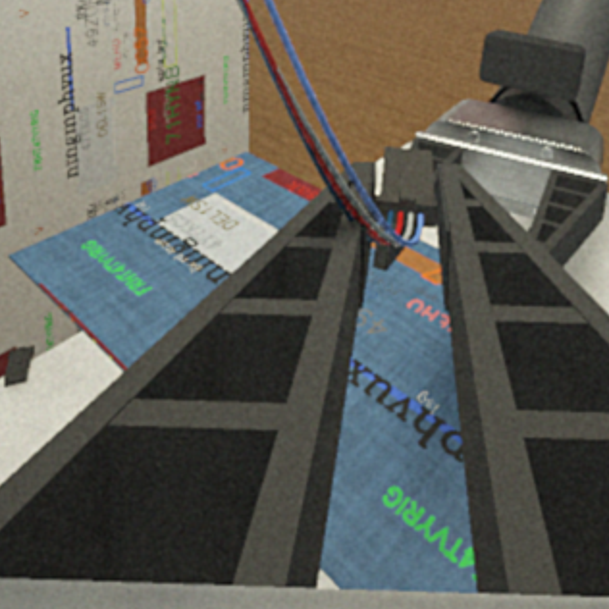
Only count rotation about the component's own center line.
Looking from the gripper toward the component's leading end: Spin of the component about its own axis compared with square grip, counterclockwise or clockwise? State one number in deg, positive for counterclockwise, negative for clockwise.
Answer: -4.8
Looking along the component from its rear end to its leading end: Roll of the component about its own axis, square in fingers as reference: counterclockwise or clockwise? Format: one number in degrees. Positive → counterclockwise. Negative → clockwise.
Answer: -4.8
